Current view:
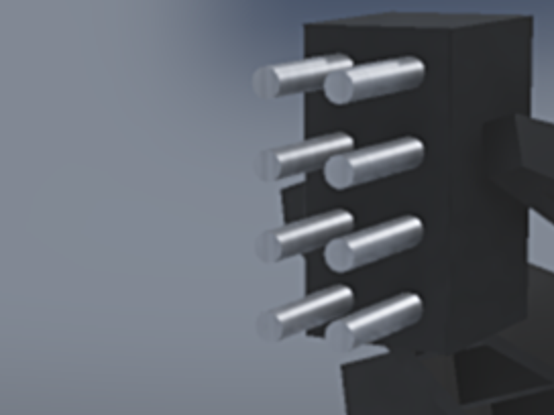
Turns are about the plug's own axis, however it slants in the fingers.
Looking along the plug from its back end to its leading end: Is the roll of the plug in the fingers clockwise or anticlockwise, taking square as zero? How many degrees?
Anticlockwise, 20 degrees
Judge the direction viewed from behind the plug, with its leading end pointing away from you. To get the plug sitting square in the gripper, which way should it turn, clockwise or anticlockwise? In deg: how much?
Clockwise, 20 degrees
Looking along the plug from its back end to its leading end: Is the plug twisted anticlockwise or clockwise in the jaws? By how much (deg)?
Anticlockwise, 20 degrees
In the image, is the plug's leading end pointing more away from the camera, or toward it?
Toward
